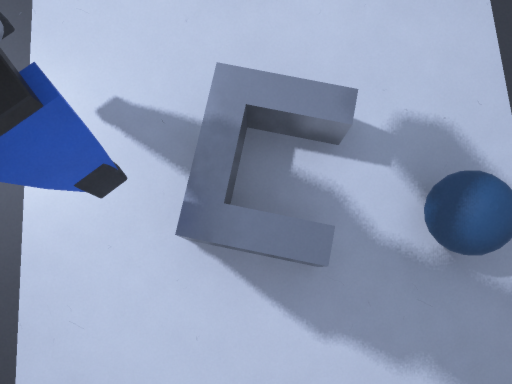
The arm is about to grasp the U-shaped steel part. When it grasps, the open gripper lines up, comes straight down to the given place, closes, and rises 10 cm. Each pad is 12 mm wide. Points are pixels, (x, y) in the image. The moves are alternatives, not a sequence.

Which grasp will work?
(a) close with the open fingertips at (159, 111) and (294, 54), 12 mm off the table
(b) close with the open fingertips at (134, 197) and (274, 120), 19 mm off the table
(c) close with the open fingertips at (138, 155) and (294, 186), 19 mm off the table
(c)

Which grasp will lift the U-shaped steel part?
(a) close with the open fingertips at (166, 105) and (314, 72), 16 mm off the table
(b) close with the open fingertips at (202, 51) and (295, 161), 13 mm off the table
(b)

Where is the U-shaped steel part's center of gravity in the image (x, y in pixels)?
(255, 165)

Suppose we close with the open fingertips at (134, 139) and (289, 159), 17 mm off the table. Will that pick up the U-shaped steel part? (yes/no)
yes

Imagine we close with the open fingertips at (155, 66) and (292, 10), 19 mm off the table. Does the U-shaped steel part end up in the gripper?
No

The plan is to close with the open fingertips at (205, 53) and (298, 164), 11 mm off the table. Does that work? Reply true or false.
true
